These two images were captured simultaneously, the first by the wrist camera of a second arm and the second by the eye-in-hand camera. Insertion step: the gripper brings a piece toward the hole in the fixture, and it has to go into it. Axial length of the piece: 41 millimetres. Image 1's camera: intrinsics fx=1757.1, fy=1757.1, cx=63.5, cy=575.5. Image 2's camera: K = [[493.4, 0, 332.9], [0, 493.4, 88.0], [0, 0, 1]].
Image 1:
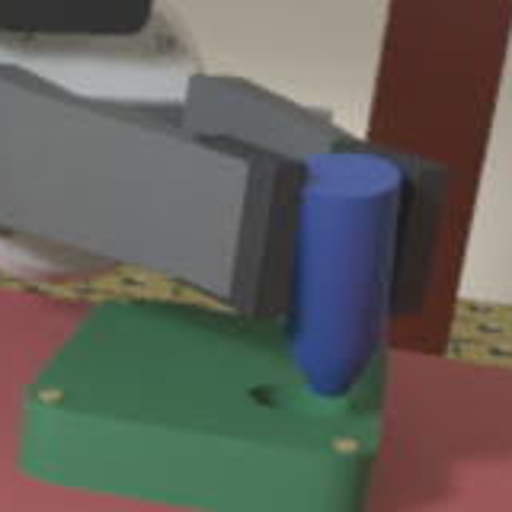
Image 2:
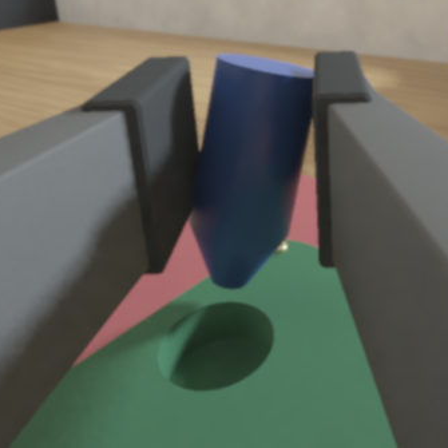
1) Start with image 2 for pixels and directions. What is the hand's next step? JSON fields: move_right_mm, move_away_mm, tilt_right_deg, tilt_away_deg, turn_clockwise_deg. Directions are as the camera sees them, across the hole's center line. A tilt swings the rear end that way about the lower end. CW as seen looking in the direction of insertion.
{"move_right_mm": -3.3, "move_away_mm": -8.9, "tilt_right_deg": -15, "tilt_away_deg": -5, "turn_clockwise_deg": 0}
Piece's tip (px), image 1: (330, 387)
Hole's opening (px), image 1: (300, 400)
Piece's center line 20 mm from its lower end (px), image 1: (337, 287)
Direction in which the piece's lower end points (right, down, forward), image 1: [0.03, 0.81, 0.59]
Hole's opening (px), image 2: (217, 341)
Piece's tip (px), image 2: (229, 278)
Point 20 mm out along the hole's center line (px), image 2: (205, 240)
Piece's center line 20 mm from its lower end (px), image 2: (248, 177)
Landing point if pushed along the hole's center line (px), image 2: (232, 302)
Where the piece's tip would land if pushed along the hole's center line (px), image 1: (325, 416)
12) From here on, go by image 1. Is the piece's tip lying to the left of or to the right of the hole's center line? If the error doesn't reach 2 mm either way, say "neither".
Right
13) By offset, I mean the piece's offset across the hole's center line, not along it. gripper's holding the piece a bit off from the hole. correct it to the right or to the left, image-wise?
to the left
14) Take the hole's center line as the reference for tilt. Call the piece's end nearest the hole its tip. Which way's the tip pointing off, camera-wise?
Away from the camera.
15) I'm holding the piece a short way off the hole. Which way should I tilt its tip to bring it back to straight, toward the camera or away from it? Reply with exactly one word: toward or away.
toward
